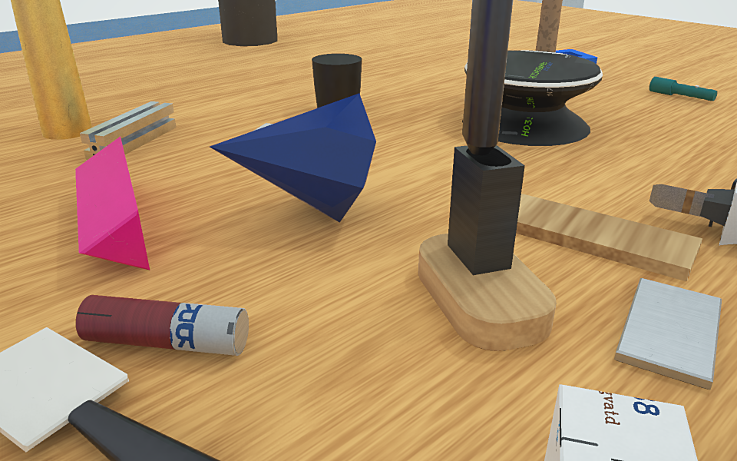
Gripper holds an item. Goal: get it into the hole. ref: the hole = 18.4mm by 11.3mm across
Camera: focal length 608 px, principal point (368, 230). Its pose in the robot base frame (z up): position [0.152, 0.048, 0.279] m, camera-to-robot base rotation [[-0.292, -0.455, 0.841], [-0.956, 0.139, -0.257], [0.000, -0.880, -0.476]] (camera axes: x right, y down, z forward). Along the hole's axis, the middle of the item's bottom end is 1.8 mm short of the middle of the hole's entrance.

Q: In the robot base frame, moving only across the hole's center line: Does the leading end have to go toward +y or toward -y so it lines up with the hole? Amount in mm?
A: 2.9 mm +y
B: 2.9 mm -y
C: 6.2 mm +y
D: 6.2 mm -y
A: B
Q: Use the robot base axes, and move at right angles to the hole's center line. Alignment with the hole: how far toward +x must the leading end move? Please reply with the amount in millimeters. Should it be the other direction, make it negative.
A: -1.7
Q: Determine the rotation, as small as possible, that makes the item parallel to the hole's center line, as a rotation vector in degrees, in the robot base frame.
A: [0, 0, 0]
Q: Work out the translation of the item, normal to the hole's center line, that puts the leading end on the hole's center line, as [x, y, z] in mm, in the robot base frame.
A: [-1.7, -2.9, 0.0]
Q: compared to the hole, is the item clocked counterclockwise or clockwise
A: clockwise
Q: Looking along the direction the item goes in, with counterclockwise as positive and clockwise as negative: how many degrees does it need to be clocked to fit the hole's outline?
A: 13°
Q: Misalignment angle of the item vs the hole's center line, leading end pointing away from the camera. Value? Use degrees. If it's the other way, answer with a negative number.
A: 0
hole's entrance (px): (488, 155)
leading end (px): (478, 149)
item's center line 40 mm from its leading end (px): (490, 20)
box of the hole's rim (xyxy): [466, 146, 511, 166]
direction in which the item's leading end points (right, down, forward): [0.00, 0.88, 0.48]
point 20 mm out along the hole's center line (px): (494, 94)
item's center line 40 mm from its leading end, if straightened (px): (490, 20)
